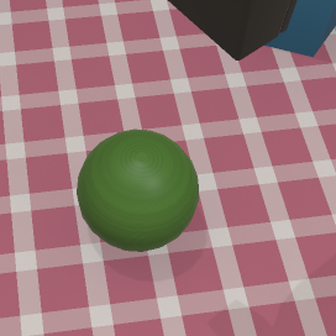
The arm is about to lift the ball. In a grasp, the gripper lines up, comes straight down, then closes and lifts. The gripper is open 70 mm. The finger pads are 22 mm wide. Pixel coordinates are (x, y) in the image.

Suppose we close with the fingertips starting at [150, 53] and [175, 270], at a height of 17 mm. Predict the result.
It's held firmly, and lifts cleanly.
